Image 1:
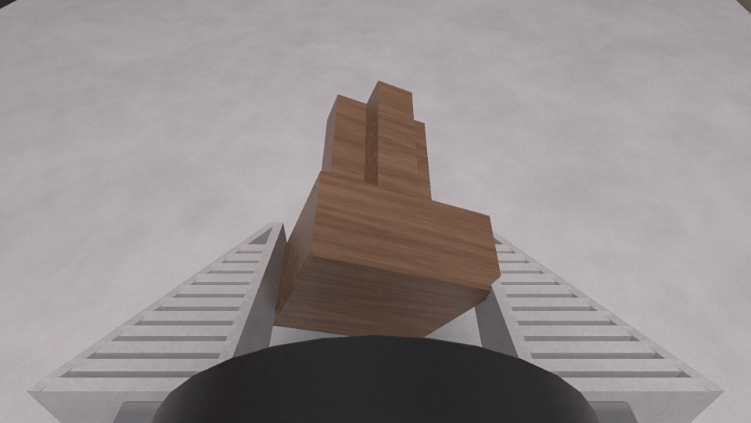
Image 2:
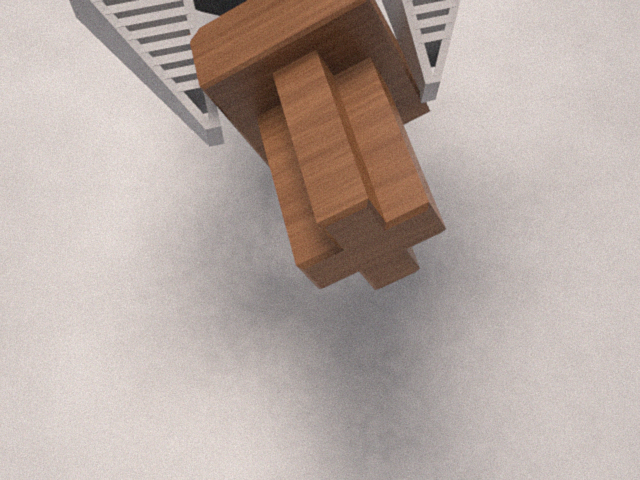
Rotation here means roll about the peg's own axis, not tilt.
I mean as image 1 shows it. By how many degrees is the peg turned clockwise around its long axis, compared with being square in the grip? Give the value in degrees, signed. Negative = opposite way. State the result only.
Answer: +23
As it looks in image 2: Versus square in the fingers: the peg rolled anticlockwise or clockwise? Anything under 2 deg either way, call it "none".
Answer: anticlockwise
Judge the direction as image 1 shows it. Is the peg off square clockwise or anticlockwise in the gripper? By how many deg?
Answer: 23 deg clockwise
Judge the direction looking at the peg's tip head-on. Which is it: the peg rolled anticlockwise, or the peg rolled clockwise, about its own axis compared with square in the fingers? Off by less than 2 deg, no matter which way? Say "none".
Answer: anticlockwise
